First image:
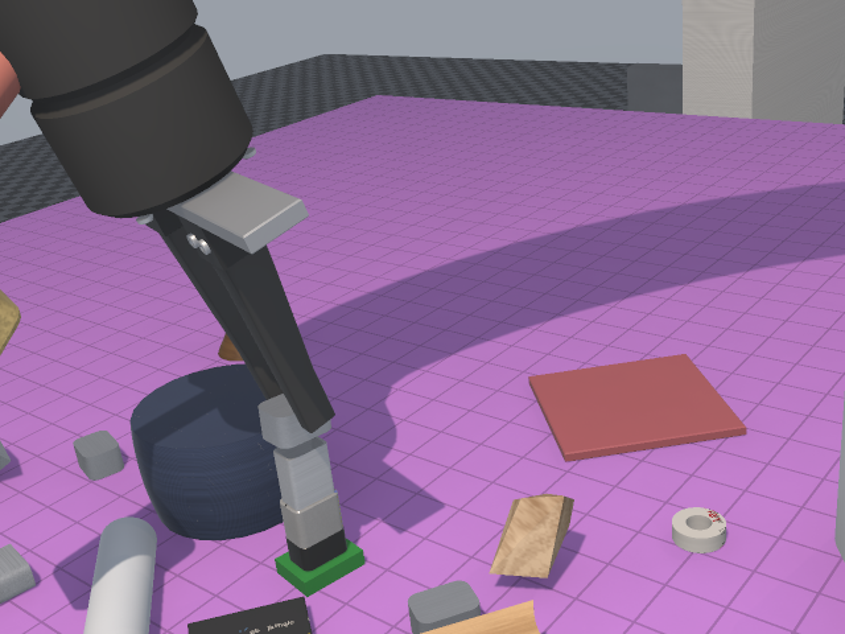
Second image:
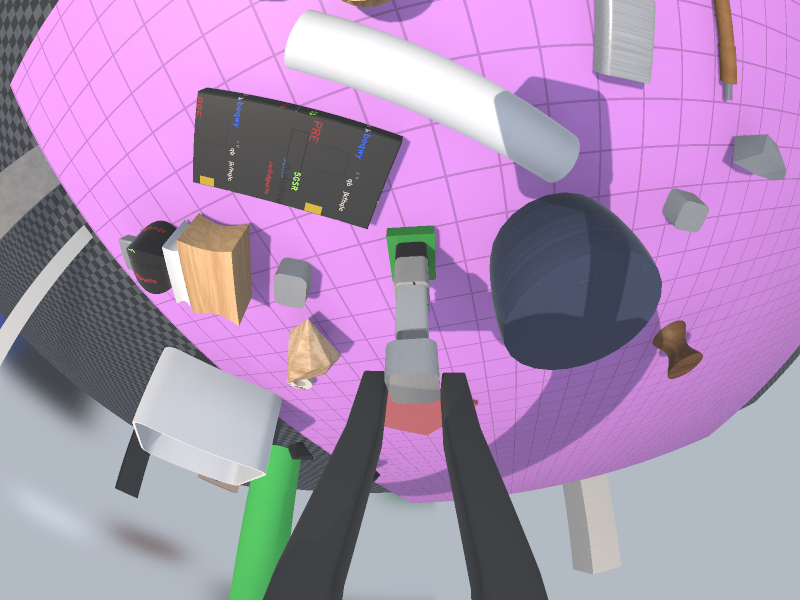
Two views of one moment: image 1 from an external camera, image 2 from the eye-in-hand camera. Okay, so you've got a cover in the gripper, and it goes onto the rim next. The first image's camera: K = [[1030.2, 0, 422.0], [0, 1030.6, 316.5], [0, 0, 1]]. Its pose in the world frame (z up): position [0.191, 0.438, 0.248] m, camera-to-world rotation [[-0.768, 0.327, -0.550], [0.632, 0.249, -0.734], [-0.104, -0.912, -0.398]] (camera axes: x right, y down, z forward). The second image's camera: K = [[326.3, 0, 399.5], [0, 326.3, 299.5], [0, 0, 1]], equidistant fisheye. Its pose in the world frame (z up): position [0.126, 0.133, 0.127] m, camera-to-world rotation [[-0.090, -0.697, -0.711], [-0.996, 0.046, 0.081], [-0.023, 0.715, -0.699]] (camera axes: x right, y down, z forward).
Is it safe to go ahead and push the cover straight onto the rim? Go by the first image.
Not yet. Roll the cover 3° clockwise, as seen from its back end. Then push it straight on.
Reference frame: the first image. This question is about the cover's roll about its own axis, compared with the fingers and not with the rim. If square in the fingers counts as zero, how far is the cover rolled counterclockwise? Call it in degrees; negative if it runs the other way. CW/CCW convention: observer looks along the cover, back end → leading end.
6
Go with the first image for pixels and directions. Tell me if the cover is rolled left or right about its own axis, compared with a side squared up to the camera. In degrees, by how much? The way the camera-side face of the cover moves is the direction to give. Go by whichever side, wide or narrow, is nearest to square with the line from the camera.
32° right
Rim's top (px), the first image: [299, 446]
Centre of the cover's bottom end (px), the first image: [297, 432]
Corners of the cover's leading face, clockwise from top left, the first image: [258, 436], [308, 414], [336, 428], [284, 451]
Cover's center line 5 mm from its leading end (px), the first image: [295, 420]
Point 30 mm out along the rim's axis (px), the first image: [287, 375]
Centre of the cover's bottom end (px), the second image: [413, 357]
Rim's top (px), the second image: [412, 343]
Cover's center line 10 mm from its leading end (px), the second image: [413, 382]
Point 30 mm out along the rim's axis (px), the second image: [412, 419]
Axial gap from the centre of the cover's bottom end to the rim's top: 6.0 mm
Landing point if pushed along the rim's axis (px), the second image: [413, 343]
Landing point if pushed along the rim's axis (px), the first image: [299, 446]
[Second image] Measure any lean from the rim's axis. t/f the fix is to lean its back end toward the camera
true
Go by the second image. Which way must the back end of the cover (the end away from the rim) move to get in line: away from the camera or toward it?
Toward it
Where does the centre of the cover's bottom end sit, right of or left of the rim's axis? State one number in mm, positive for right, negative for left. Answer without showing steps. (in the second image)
0.2
